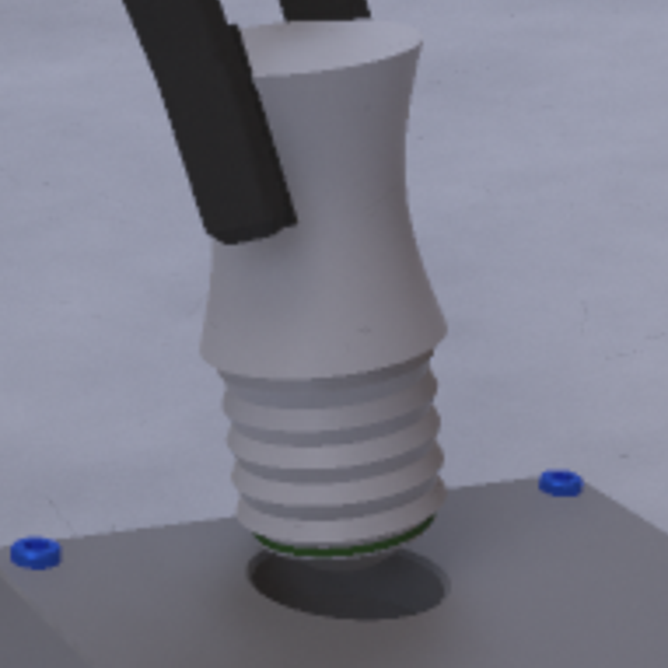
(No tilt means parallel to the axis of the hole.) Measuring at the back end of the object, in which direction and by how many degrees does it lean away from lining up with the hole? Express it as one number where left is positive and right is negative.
+10°
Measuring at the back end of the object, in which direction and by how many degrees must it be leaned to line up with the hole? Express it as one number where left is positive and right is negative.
-10°
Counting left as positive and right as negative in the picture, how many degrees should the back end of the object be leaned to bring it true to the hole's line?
-10°
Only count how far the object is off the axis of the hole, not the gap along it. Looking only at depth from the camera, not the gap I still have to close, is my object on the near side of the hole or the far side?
It's on the far side.
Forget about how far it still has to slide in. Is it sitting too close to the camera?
No
